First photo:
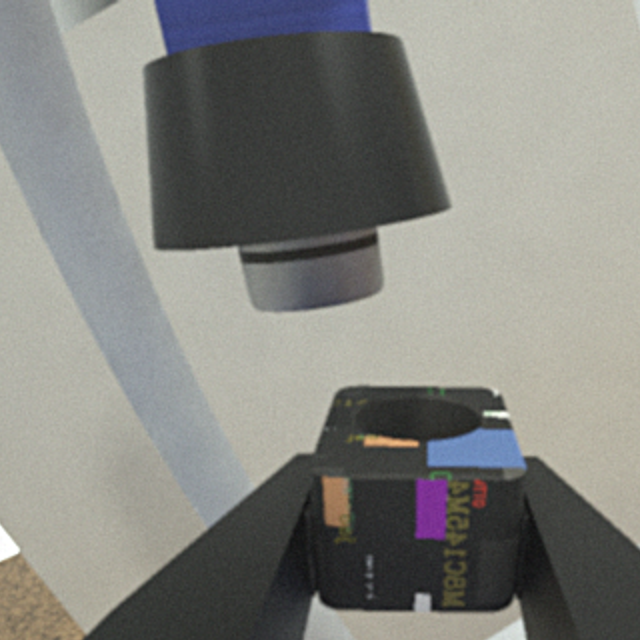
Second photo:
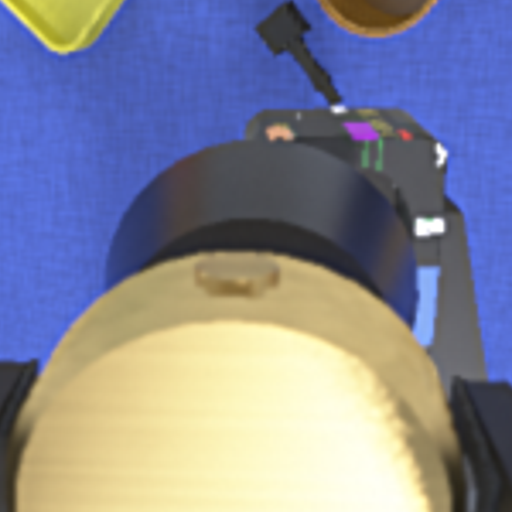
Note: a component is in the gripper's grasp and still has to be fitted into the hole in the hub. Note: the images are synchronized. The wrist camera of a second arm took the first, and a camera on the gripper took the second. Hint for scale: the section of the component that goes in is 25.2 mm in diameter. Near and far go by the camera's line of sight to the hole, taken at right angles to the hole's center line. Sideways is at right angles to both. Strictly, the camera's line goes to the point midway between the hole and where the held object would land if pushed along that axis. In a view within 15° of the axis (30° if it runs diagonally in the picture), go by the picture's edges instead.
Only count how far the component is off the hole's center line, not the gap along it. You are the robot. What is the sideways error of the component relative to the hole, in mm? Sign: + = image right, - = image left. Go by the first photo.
-18.8 mm
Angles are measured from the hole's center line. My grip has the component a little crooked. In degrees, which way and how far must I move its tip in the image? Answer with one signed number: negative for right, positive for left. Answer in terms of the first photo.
7°
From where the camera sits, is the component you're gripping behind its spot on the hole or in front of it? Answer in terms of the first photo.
Behind
